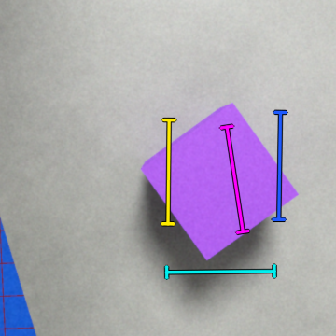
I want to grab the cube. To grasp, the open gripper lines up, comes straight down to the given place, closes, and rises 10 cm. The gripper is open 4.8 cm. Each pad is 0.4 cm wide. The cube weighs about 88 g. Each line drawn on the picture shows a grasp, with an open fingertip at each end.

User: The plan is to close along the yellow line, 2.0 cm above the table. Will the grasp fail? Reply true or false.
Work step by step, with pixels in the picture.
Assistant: Open fingertips: [167, 223] and [169, 120]
Way in: clear.
The fingers overlap it by 2.6 cm from their tips.
They meet a corner or a slope.
That's too steep for friction to hold.
Answer: true
